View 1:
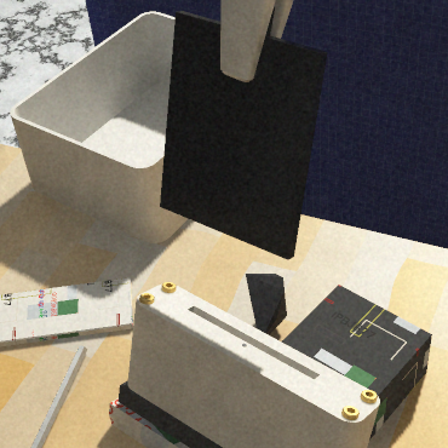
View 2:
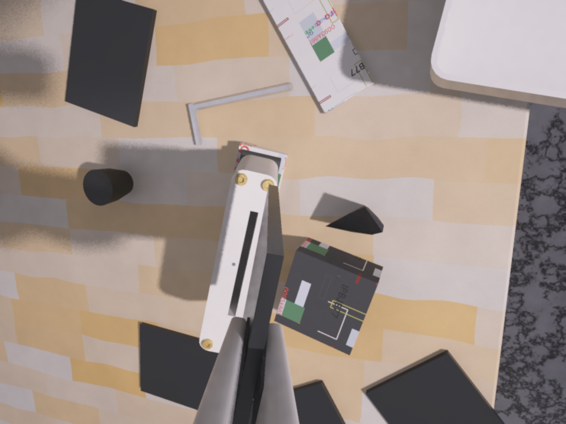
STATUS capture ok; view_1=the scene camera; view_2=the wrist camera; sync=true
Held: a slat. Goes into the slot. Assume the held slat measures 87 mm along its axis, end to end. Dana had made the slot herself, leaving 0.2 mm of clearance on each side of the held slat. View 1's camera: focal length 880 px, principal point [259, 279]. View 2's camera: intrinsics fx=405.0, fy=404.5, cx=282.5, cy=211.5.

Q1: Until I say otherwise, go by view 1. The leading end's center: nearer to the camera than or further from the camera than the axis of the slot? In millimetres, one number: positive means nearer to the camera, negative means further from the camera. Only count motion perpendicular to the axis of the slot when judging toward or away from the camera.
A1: -20
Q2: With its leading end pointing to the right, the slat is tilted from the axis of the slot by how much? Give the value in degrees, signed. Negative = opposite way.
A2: 1.8
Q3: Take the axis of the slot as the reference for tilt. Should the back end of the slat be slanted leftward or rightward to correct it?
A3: It should be slanted rightward.
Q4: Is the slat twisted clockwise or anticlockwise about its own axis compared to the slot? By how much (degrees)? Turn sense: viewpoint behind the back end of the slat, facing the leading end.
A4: anticlockwise, 1.7°
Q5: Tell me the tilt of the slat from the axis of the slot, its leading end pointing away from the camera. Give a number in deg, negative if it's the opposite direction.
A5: -2.2
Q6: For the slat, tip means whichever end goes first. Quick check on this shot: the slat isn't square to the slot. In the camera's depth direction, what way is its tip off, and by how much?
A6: Toward the camera, 2.2°
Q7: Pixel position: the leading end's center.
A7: [224, 231]
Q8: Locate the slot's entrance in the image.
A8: [251, 341]
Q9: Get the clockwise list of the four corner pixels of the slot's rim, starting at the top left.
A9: [187, 309], [194, 305], [320, 374], [314, 379]
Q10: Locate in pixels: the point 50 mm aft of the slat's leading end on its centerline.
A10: [237, 121]
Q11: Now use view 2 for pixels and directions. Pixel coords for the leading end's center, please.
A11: [259, 254]
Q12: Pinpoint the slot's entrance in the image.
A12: [242, 266]
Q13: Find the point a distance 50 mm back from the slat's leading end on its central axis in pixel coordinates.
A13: [255, 305]
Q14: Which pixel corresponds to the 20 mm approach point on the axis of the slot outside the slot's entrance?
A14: [239, 281]
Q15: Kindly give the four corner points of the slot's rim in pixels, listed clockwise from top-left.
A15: [250, 210], [258, 212], [235, 316], [227, 315]
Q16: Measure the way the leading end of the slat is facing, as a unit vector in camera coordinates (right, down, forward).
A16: [-0.03, -0.27, 0.96]
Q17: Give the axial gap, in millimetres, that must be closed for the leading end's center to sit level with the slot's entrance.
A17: 41 mm
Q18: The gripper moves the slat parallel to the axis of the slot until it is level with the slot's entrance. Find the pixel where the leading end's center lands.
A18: [263, 226]
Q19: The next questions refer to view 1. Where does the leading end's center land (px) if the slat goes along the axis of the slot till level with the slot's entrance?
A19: [212, 309]
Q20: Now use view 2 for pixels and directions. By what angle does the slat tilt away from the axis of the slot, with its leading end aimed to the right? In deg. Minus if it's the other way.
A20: -1.0
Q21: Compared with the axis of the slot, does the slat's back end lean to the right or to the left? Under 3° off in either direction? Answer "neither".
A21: neither
